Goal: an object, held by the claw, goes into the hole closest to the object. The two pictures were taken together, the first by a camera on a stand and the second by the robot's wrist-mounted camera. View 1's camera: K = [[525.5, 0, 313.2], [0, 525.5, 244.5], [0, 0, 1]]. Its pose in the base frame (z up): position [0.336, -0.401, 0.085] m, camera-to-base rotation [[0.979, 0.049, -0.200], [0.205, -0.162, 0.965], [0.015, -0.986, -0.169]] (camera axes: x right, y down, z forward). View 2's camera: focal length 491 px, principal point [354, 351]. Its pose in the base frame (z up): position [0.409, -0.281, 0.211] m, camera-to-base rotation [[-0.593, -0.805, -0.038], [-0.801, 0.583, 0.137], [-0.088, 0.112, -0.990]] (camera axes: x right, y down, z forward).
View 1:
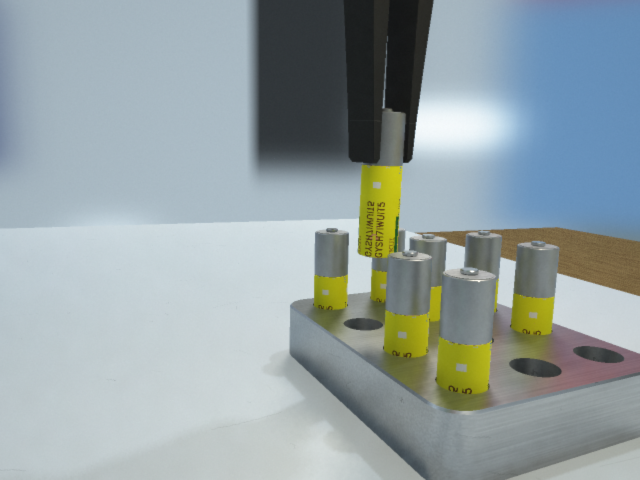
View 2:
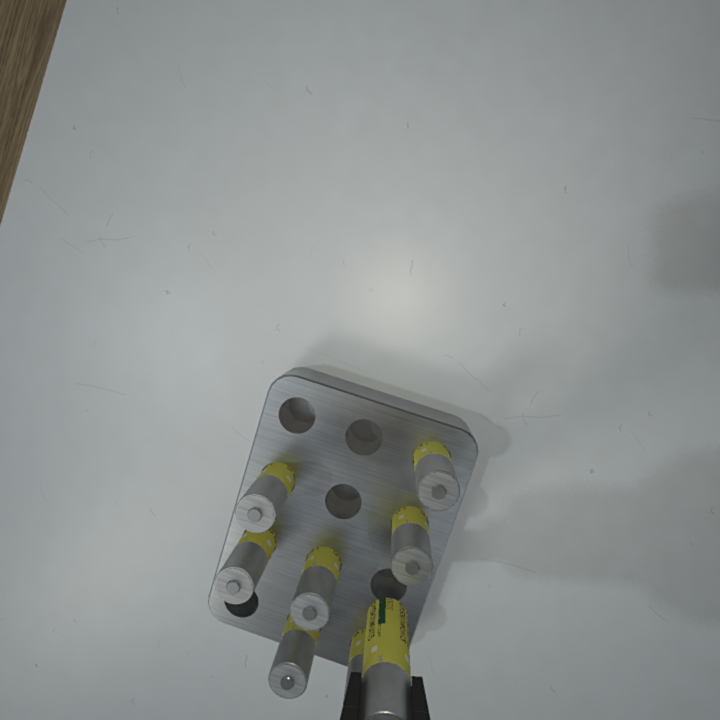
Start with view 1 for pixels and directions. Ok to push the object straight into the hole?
No. Shift the object 4.3 mm left and 4.0 mm to the far side. Then guide it straight in.
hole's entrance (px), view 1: [363, 324]
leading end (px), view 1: [377, 254]
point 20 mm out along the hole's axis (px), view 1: [364, 272]
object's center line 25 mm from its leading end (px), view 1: [381, 185]
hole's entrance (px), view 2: [388, 585]
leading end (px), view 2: [387, 616]
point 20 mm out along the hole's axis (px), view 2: [387, 617]
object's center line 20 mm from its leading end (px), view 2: [386, 656]
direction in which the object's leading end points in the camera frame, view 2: [0.08, -0.08, 0.99]
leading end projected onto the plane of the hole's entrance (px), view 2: [388, 572]
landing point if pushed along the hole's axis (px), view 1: [374, 328]
